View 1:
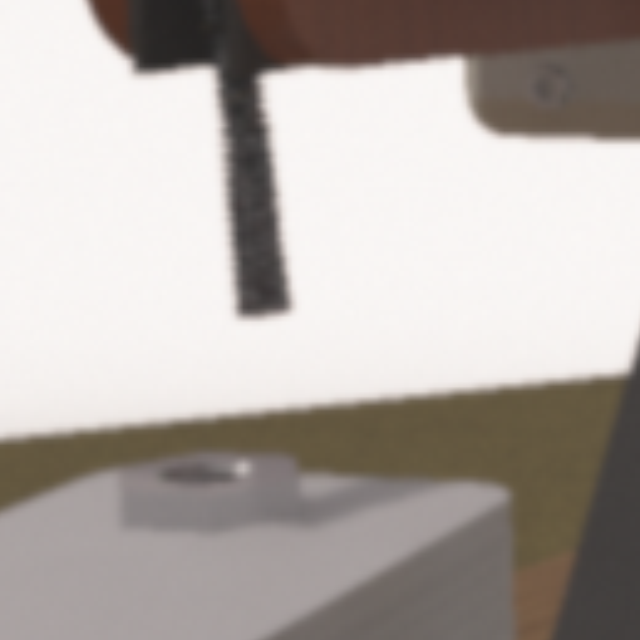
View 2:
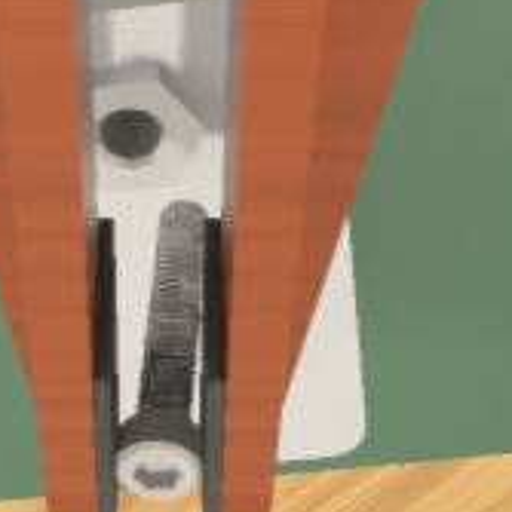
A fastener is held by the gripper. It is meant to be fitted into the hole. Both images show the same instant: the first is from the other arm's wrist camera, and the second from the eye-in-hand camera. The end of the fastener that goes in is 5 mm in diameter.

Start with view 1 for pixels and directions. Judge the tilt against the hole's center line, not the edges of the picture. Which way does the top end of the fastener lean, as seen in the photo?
Left
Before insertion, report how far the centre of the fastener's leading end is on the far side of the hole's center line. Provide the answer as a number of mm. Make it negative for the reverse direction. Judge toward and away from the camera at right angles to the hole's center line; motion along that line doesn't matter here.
-3
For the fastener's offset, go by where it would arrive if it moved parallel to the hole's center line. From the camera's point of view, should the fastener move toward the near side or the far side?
Toward the far side.
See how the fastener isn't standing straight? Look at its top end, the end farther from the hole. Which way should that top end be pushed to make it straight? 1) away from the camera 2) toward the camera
2
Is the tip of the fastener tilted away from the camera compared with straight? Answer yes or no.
no
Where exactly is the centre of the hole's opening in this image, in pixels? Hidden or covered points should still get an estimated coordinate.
(208, 473)
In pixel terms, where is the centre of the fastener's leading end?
(264, 315)
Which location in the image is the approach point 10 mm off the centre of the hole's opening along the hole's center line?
(203, 348)
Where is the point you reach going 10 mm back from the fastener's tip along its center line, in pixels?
(250, 188)
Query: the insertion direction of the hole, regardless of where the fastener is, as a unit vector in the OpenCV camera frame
[0.02, 1.00, 0.10]
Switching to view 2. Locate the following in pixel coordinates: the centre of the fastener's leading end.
(184, 217)
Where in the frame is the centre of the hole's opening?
(130, 138)
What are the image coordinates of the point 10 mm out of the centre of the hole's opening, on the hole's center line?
(129, 202)
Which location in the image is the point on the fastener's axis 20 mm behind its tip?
(168, 364)
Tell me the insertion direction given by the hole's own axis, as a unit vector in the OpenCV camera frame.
[0.00, -0.76, 0.65]
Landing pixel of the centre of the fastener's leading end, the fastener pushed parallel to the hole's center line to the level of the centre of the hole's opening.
(183, 133)
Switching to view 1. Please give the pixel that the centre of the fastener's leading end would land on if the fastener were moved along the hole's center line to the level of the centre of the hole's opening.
(270, 476)
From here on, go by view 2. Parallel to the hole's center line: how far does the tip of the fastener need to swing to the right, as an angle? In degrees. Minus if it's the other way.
-4.6
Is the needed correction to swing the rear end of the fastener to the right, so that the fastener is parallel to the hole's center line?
Yes
